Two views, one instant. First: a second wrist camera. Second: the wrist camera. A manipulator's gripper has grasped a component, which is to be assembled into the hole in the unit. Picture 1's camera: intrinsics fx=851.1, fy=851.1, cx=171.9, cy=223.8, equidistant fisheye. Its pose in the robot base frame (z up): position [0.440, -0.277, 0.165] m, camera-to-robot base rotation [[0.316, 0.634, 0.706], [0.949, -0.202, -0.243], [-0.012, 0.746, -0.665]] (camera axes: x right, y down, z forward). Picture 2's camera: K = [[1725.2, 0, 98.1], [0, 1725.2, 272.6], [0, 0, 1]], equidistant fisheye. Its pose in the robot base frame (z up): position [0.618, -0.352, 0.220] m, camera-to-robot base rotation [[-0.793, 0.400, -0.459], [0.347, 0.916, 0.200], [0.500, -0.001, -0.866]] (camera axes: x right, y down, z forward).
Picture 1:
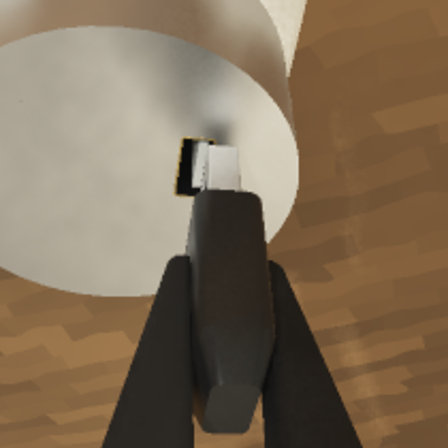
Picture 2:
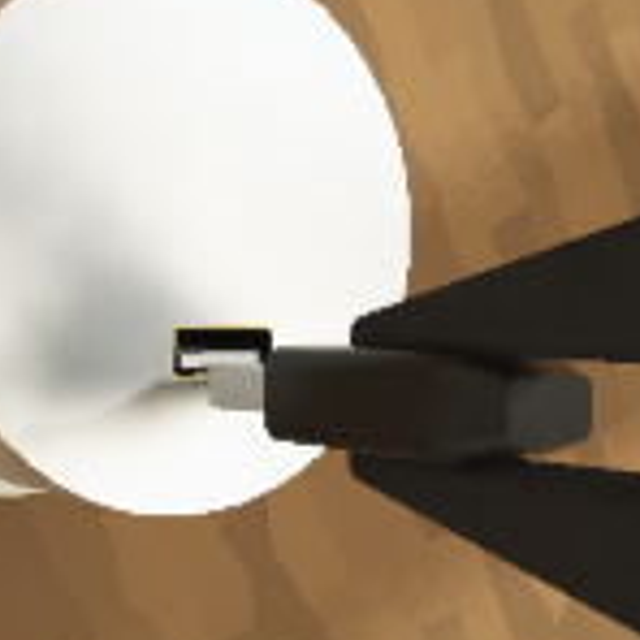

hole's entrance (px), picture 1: [194, 168]
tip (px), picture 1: [217, 175]
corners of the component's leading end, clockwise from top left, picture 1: [207, 143], [238, 146], [227, 205], [198, 202]
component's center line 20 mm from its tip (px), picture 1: [223, 275]
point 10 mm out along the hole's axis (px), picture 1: [194, 216]
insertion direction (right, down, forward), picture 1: [0.01, -0.75, 0.67]
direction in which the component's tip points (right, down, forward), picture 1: [0.00, -0.71, 0.70]
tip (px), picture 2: [253, 384]
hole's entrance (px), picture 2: [223, 351]
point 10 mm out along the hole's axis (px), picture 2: [279, 355]
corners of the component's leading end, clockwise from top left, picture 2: [207, 363], [298, 360], [297, 403], [207, 408]
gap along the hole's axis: 3 mm
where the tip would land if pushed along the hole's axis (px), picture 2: [237, 382]
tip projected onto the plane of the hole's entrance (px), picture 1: [217, 161]
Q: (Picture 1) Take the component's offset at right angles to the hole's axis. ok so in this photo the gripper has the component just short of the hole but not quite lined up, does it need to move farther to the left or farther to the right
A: farther to the left
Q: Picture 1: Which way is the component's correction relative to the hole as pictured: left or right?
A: Left
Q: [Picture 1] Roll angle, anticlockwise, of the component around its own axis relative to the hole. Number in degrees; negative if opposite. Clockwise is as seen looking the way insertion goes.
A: 0
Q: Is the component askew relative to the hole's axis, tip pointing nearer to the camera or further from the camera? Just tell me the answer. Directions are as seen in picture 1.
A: further
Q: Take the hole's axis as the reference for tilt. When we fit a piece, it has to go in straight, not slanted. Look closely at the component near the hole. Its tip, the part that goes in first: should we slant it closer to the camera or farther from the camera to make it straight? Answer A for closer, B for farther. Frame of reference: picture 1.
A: A
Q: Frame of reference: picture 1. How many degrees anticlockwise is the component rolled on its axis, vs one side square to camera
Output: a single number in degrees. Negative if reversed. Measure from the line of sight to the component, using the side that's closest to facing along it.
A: -10
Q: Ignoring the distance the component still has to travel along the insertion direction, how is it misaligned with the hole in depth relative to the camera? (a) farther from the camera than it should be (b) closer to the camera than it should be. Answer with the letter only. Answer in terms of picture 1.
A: b
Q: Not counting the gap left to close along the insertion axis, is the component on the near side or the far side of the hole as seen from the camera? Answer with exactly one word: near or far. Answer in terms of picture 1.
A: near
